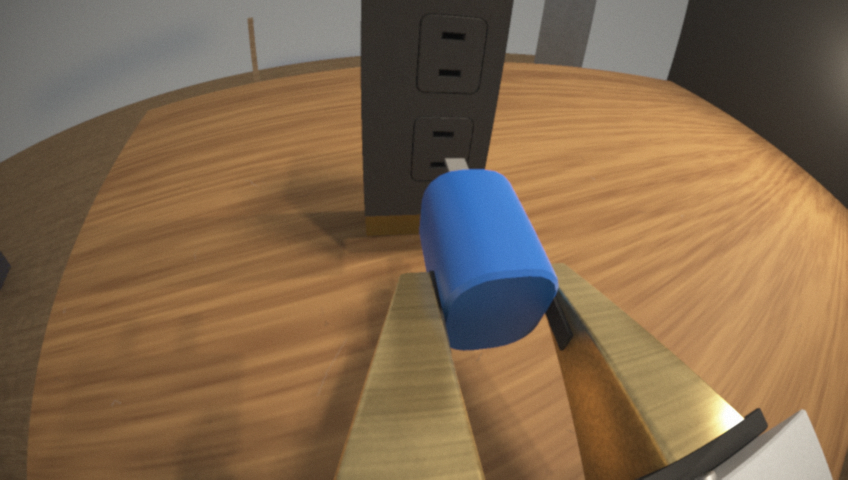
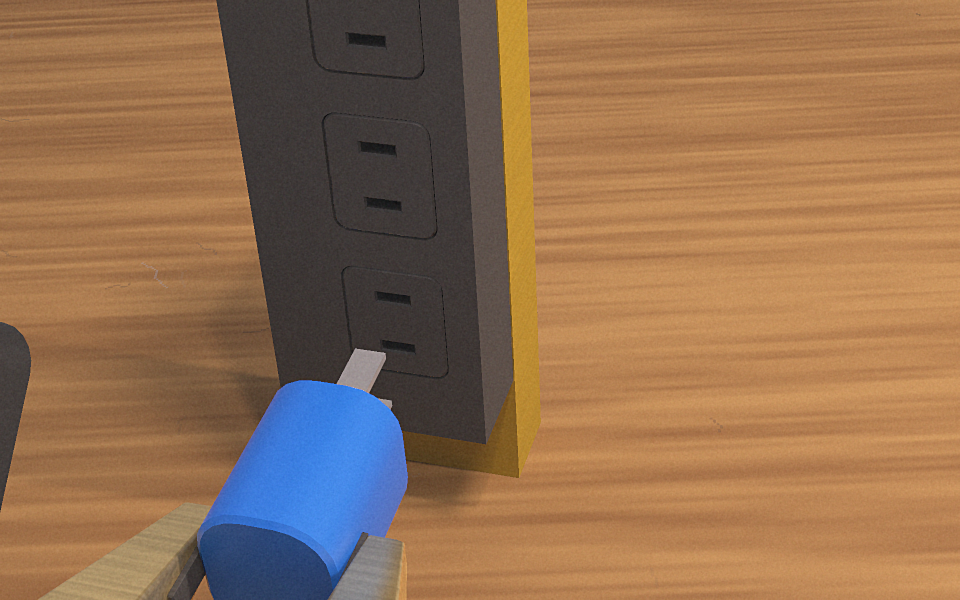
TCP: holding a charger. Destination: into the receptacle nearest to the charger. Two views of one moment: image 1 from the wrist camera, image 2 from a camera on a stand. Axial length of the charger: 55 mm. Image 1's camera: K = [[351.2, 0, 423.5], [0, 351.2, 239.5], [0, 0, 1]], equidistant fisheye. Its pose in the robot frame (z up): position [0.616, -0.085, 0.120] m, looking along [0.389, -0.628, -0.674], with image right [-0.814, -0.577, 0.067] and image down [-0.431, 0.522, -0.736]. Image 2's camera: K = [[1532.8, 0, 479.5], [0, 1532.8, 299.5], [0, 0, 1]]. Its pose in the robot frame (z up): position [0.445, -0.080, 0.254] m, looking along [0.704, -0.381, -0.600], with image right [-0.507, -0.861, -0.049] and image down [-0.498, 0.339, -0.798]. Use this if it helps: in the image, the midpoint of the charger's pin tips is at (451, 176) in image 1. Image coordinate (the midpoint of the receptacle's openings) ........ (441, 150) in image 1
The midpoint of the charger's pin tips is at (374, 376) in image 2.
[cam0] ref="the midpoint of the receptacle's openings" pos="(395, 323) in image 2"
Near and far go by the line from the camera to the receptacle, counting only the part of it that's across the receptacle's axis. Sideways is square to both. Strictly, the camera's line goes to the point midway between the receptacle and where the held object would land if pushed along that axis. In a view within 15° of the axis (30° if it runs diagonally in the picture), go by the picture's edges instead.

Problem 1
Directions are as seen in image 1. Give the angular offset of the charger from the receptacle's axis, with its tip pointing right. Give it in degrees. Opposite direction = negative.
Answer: 1
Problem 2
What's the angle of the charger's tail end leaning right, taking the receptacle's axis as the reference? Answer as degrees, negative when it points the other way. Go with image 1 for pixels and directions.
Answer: -1
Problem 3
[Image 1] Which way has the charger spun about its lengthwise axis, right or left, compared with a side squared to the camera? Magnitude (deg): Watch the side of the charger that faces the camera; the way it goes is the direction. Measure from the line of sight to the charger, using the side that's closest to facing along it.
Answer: 22 degrees right
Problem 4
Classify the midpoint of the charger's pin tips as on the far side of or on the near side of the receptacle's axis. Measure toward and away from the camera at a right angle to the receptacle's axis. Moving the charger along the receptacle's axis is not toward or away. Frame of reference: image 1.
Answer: far side
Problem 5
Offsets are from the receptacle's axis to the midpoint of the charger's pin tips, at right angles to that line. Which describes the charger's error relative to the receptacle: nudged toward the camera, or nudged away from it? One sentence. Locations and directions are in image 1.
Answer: It's nudged away from the camera.
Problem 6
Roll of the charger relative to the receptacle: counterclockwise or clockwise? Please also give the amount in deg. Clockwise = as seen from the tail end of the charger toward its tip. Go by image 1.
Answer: 0 degrees
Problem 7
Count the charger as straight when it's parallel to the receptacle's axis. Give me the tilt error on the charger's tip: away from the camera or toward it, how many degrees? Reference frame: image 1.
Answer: Toward the camera, 2°
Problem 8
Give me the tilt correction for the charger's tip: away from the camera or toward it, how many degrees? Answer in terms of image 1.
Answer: Away from the camera, 2°
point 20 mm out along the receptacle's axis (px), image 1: (452, 179)
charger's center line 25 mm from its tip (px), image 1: (469, 227)
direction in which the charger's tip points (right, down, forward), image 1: [-0.13, -0.70, 0.70]
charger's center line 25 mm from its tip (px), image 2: (330, 463)
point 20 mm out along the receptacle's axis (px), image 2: (362, 384)
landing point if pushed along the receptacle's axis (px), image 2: (399, 329)
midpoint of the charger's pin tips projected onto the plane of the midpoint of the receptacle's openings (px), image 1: (443, 153)
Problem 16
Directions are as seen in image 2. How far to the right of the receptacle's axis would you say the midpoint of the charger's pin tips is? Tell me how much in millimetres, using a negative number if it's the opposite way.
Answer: 1.4
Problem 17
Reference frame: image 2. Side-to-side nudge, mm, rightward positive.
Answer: -1.4 mm
